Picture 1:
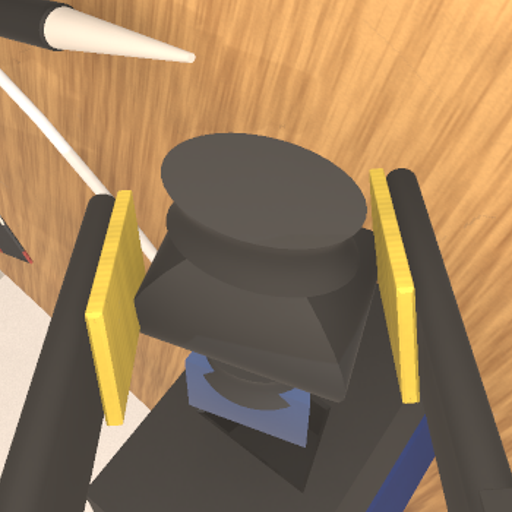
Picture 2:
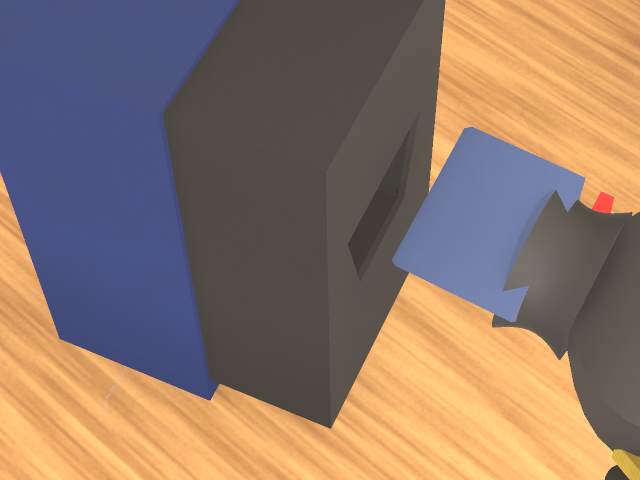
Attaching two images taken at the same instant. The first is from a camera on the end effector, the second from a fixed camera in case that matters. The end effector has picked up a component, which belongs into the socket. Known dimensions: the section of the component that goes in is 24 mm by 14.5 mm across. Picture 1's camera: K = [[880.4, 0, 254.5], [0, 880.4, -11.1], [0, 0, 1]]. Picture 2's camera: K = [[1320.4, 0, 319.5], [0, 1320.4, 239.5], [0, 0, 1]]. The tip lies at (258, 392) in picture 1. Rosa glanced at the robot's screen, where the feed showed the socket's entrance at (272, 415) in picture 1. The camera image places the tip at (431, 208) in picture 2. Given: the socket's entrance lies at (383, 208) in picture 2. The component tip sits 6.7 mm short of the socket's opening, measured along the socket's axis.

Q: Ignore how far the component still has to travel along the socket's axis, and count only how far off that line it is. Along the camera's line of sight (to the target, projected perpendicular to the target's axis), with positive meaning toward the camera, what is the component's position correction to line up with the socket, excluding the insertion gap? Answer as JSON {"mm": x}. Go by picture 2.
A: {"mm": 1.5}

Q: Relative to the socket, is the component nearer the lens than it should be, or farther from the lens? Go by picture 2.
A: Farther

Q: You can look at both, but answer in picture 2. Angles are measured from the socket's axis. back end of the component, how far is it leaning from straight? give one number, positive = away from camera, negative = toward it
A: -2°

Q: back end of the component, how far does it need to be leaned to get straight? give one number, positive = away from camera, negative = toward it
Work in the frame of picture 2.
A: +2°

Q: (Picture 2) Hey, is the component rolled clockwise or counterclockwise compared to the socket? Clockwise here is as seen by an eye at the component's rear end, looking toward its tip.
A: counterclockwise

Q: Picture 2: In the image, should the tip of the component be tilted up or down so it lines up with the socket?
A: down

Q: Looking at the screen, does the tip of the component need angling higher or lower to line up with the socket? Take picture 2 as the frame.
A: Lower
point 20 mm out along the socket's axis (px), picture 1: (264, 366)
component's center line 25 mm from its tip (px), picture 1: (259, 330)
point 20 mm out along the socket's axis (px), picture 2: (508, 252)
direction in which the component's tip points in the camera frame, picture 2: [-0.86, -0.43, 0.27]
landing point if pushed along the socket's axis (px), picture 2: (390, 194)
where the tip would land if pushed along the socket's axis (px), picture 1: (261, 408)
